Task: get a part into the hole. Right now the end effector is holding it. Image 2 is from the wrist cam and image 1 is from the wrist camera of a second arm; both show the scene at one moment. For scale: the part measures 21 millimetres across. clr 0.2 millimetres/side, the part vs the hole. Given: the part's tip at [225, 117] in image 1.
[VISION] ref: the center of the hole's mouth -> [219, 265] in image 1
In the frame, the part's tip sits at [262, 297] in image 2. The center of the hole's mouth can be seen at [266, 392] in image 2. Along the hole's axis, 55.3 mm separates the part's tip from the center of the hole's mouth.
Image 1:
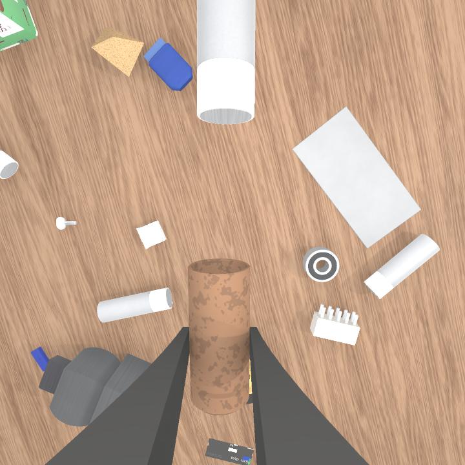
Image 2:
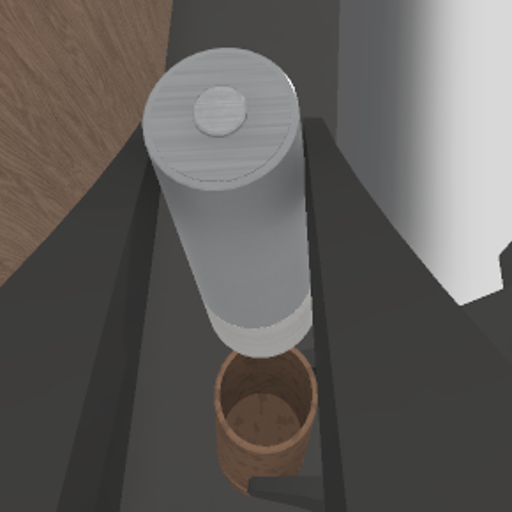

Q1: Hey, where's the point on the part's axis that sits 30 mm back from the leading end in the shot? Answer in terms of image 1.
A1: [226, 32]
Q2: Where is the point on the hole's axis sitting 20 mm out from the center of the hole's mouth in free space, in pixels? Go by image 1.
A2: [218, 213]
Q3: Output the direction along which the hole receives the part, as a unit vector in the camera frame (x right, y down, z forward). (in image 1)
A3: [0.00, 0.99, 0.16]
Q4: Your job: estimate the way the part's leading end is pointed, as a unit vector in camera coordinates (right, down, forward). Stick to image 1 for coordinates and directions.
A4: [-0.01, 1.00, 0.05]
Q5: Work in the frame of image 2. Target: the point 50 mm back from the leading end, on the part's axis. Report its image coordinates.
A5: [235, 180]
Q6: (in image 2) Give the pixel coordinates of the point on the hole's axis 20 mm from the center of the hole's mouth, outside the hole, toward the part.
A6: [268, 367]
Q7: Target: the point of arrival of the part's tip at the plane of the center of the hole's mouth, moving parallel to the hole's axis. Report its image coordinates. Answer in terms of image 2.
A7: [257, 379]
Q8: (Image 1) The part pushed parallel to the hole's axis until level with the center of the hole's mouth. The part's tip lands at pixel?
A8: [226, 264]
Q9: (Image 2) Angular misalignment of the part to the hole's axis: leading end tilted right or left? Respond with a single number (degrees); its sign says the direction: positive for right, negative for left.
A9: 6
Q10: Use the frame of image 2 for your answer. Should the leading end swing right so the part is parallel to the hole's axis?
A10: No
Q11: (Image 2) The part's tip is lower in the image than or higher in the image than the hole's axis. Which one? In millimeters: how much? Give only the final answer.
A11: Higher, 2.7 mm
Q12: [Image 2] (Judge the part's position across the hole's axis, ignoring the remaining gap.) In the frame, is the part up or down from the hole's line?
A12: It's up from the line in the frame.
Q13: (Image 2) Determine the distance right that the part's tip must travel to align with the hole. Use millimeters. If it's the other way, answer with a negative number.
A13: 2.1
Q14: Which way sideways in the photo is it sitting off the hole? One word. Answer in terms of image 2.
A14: left
